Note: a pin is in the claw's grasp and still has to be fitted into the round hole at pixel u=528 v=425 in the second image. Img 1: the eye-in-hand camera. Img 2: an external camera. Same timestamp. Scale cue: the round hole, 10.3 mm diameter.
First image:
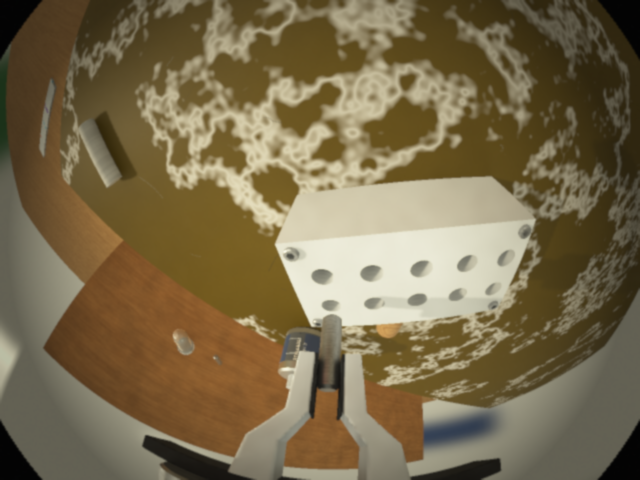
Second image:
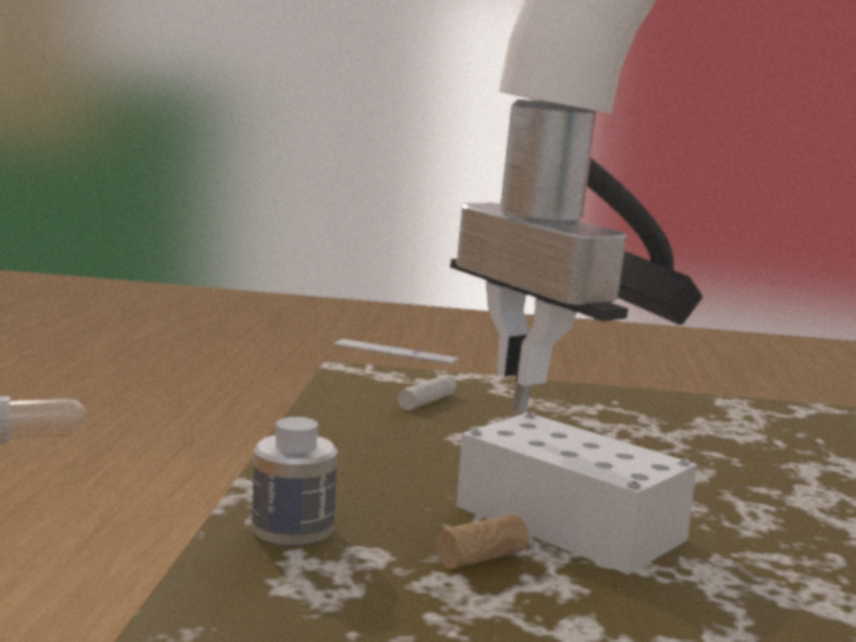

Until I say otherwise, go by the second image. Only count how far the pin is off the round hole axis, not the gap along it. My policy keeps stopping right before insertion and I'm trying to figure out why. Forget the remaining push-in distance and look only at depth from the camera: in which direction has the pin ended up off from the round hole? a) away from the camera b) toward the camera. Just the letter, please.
b
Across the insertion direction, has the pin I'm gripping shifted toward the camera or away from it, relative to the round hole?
It has shifted toward the camera.
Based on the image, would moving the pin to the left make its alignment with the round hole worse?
Yes
